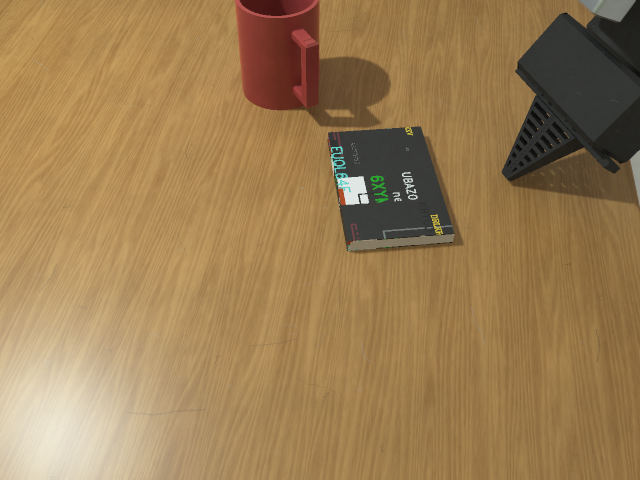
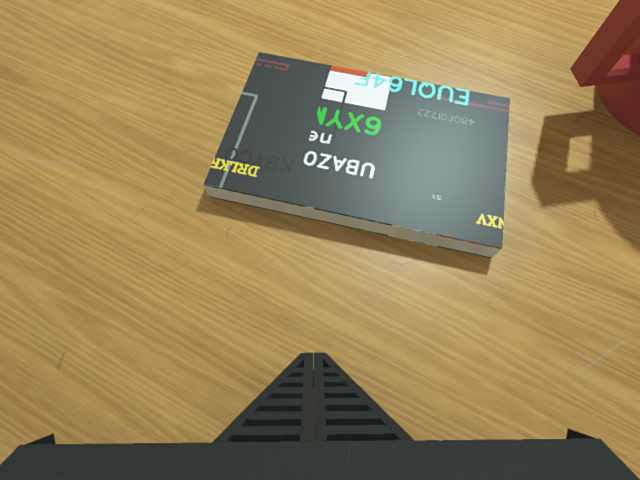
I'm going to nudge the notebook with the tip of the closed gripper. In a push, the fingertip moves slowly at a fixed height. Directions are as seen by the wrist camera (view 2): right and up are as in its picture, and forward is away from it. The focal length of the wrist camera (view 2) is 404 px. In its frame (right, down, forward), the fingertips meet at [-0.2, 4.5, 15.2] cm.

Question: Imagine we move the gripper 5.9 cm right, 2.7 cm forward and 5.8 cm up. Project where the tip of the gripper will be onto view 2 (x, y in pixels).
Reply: [447, 210]

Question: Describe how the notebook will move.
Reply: It slides, and turns counterclockwise by about 15° (seen from above).
